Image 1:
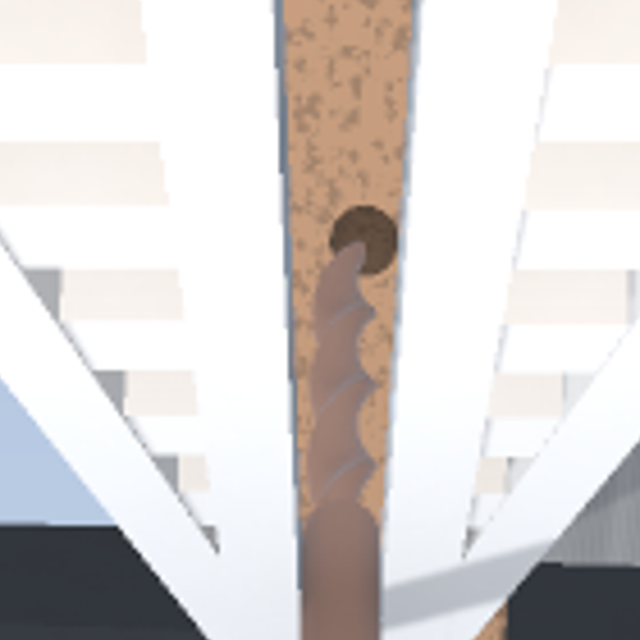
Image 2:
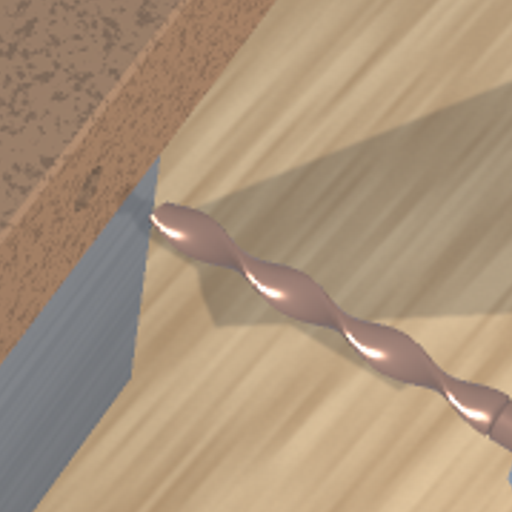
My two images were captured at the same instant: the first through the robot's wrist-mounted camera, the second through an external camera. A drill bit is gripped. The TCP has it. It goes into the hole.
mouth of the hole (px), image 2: (88, 189)
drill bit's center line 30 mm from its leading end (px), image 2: (468, 398)
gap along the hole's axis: 6.5 mm
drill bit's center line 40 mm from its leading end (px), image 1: (340, 605)
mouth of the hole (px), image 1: (364, 241)
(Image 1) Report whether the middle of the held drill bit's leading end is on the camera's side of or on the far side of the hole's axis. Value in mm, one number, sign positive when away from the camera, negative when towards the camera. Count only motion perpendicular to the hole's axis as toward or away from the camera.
-0.5
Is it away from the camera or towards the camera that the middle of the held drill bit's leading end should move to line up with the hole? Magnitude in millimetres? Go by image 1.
away, 0.5 mm
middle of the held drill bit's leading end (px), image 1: (344, 267)
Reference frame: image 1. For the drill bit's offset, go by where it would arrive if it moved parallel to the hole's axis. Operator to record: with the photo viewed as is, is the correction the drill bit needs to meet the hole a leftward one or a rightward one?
Rightward
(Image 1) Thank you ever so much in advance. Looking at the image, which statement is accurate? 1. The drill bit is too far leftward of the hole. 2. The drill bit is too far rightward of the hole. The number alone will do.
1
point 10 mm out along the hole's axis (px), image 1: (356, 299)
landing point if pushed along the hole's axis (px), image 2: (92, 177)
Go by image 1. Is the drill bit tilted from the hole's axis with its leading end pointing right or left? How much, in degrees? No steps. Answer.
left, 3°
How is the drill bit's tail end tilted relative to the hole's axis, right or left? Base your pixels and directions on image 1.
right
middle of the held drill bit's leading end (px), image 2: (158, 212)
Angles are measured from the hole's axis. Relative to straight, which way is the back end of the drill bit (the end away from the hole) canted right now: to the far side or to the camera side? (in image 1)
Far side
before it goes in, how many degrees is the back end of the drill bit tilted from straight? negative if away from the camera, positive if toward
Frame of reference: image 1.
-2°
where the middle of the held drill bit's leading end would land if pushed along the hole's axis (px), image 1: (350, 230)
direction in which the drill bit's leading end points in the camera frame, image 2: [-0.80, -0.51, 0.31]
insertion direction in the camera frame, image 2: [-0.82, -0.45, 0.34]
